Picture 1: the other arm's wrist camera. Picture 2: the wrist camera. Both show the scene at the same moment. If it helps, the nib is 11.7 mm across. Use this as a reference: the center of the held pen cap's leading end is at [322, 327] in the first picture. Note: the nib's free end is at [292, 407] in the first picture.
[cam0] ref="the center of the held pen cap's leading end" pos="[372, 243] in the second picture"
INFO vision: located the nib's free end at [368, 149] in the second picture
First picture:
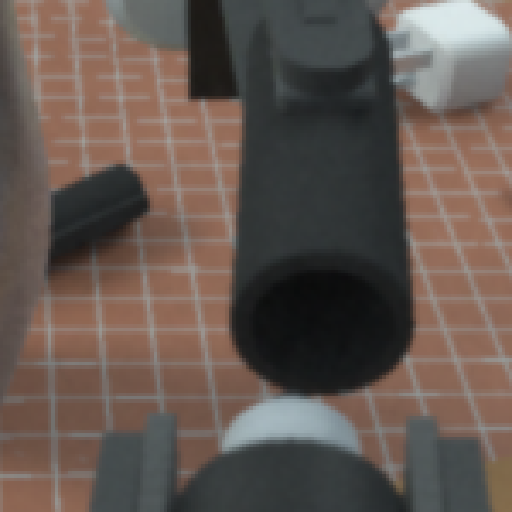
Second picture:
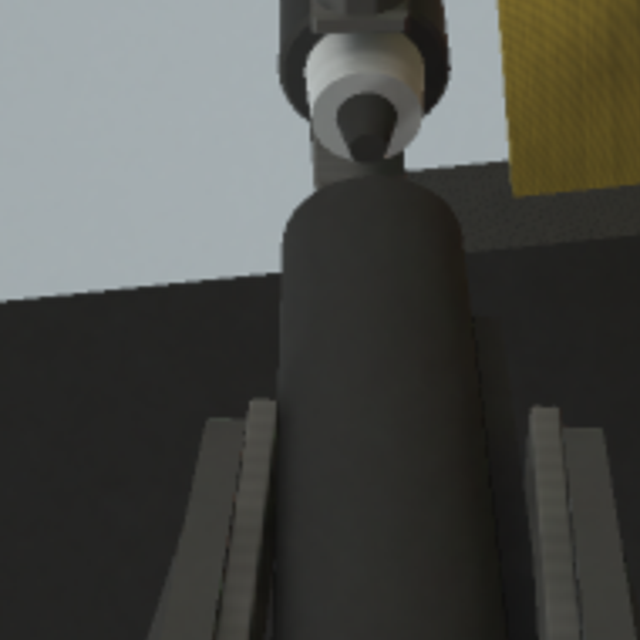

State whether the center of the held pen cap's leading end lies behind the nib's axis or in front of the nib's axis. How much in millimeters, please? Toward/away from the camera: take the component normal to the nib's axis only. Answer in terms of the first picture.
behind, 0.1 mm
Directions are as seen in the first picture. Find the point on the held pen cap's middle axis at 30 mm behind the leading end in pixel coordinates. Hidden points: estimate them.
[320, 140]
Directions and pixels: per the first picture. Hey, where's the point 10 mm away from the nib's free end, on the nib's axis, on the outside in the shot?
[293, 329]
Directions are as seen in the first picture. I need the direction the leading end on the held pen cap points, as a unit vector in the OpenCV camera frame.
[0.00, 0.53, -0.85]
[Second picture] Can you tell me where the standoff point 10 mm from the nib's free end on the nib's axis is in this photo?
[371, 219]
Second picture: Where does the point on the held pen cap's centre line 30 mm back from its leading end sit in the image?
[384, 514]
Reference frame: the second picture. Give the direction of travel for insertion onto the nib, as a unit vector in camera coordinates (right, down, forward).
[-0.05, -0.61, 0.79]
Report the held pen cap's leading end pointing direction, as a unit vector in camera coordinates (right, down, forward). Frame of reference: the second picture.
[-0.04, -0.61, 0.79]
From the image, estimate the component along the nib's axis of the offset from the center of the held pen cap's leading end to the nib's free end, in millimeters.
10.5 mm
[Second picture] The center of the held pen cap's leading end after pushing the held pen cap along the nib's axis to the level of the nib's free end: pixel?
[369, 169]
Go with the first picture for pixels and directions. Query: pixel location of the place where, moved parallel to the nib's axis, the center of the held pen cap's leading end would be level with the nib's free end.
[322, 409]
